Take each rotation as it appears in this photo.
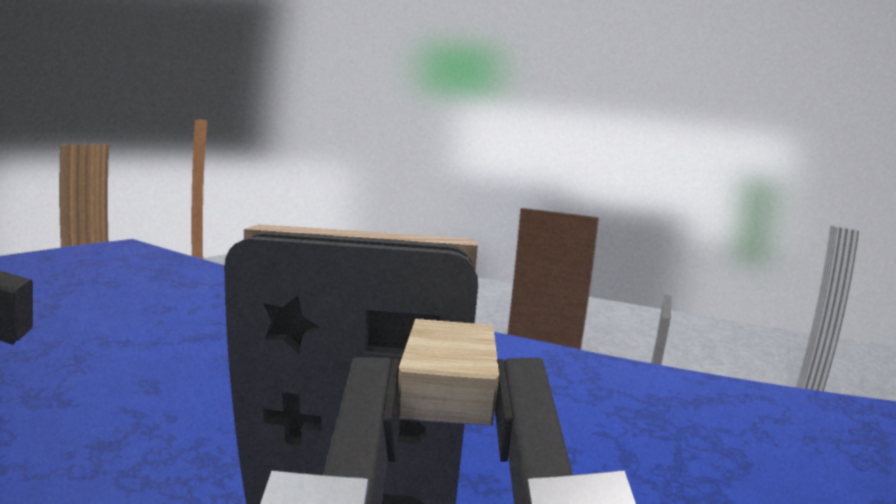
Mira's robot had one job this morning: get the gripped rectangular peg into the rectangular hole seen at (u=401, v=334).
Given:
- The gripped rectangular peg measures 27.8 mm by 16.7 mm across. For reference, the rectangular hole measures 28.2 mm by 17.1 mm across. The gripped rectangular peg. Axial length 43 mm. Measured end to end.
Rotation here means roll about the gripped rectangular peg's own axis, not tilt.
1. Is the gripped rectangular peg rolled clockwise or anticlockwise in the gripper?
Clockwise
